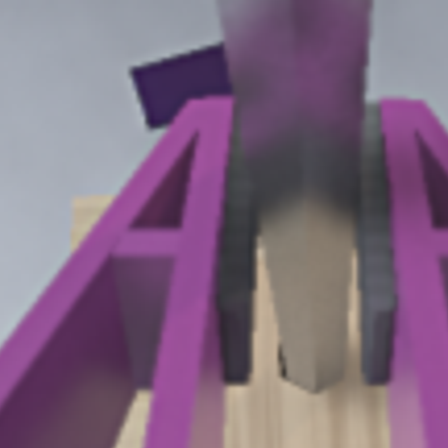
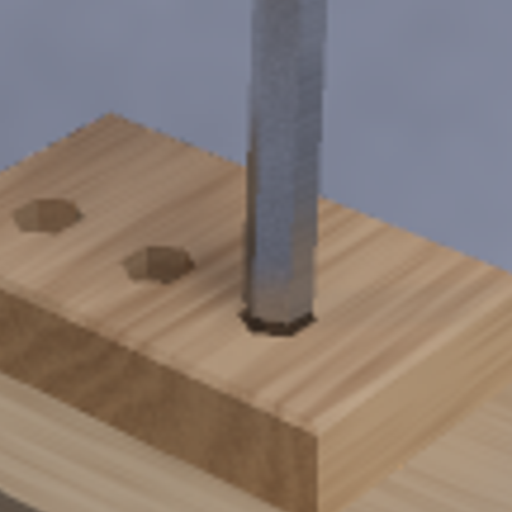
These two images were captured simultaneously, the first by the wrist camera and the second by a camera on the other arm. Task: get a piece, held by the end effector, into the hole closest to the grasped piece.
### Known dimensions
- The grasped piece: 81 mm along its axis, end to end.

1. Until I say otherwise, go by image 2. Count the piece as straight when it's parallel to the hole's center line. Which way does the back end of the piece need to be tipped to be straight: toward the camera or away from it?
The back end needs to be tipped toward the camera.
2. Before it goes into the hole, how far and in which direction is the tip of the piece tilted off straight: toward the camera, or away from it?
2° toward the camera
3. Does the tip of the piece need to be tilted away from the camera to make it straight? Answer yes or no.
yes
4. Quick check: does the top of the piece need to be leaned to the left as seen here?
Yes.
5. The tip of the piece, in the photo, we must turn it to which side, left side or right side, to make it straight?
right
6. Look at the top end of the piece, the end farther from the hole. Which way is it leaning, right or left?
Right
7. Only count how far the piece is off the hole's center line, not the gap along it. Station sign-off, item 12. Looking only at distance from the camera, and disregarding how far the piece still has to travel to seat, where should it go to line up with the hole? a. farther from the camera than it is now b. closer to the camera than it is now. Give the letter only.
b
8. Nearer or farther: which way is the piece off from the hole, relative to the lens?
Farther
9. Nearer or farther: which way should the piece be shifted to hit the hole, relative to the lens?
Nearer
